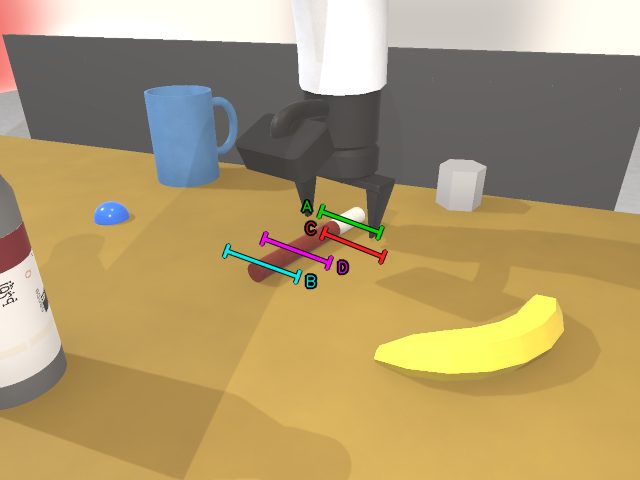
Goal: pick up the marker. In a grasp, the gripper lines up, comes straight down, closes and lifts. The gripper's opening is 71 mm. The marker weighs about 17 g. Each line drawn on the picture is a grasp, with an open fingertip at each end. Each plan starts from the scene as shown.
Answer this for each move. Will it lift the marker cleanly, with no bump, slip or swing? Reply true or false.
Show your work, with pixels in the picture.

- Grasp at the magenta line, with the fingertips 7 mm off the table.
Open fingertips: [263, 238] and [329, 262]
Way in: clear.
The fingers overlap it by 9 mm from their tips.
Width at the pads: 15 mm
Once gripped, the pads press on it head-on.
Weight: about 17 g
Center of mass: [312, 240], 22 mm horizontally from the middle of where it's gripped
The pads can hold that.
Answer: true

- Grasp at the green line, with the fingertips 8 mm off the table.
Open fingertips: [321, 211] and [379, 232]
Way in: clear.
The fingers overlap it by 8 mm from their tips.
Width at the pads: 15 mm
Once gripped, the pads press on it about 5° from head-on.
Weight: about 17 g
Center of mass: [312, 240], 51 mm horizontally from the middle of where it's gripped
The pads can hold that.
Answer: true
